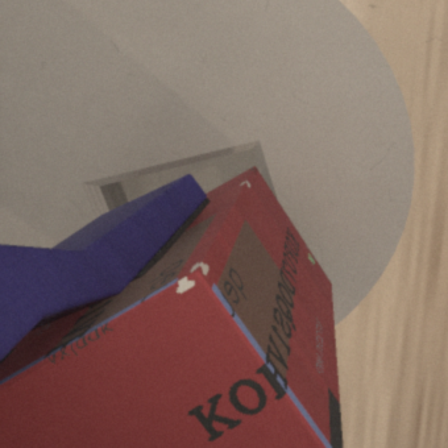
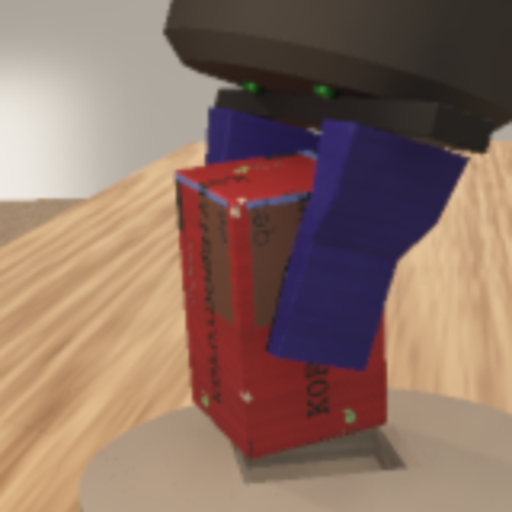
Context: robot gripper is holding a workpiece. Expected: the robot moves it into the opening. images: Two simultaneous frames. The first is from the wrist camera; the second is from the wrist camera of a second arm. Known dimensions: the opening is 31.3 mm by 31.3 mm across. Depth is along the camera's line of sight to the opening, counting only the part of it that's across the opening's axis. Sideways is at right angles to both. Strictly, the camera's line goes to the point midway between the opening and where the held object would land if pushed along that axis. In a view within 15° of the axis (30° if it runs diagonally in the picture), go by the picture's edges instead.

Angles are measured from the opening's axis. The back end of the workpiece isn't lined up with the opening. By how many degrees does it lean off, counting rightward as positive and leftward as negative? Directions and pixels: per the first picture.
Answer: -2°
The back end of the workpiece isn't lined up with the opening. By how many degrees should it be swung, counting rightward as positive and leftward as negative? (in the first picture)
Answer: +2°
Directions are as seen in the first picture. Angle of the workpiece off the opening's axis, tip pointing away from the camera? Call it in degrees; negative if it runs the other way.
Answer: 5
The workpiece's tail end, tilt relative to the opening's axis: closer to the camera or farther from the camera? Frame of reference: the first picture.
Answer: closer
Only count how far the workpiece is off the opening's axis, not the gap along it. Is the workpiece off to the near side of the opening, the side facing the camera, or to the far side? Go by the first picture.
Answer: far
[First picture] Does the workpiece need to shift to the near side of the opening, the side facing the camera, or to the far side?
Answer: near
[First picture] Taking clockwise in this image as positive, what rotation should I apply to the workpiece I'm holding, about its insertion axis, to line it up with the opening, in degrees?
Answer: +16°
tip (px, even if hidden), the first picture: [229, 263]
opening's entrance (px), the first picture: [200, 237]
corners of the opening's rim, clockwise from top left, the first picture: [95, 189], [252, 150], [292, 279], [149, 320]
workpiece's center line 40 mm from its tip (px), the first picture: [177, 389]
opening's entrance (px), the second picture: [317, 442]
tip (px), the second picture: [287, 414]
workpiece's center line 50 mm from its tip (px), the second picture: [275, 180]
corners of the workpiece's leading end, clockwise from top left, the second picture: [195, 403], [318, 374], [384, 424], [250, 459]
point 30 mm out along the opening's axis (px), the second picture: [313, 302]
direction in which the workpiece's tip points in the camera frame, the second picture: [0.02, 0.91, 0.41]
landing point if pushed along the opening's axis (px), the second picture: [287, 435]
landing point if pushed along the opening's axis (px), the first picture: [233, 253]
